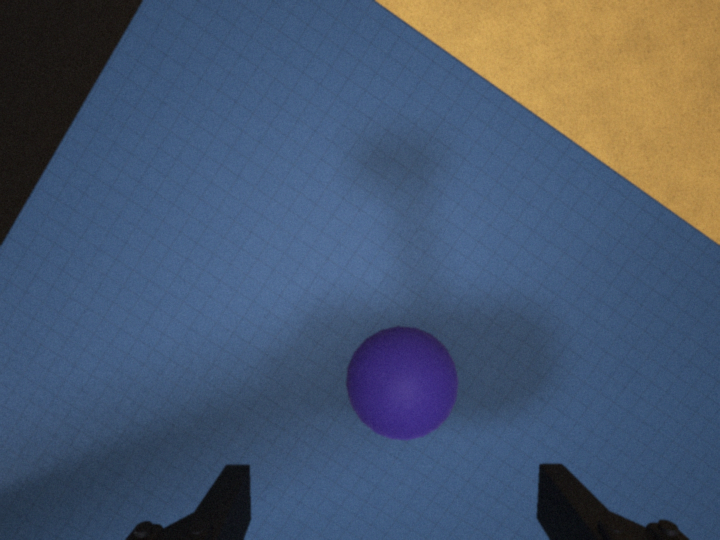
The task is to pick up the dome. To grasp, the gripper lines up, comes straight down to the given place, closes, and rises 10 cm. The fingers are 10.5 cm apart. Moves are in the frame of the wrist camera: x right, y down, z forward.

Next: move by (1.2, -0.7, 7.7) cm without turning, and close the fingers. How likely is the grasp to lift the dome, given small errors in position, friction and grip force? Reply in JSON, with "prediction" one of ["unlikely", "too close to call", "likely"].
{"prediction": "too close to call"}
